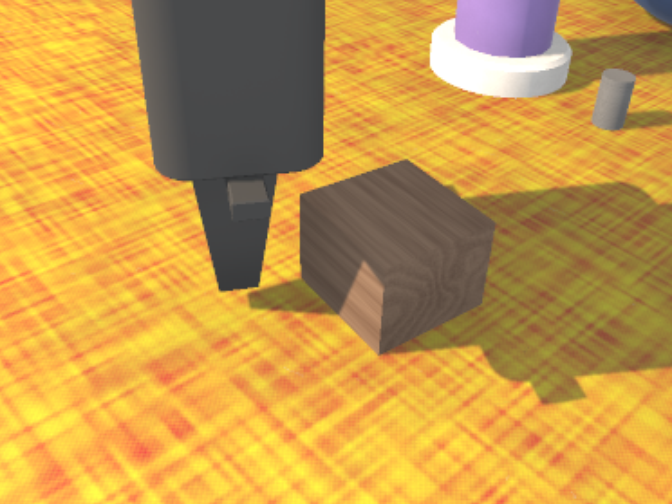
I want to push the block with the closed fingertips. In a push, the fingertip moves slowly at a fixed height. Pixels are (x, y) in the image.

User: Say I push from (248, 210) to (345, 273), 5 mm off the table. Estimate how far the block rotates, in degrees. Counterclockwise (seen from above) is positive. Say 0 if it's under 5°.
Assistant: 21
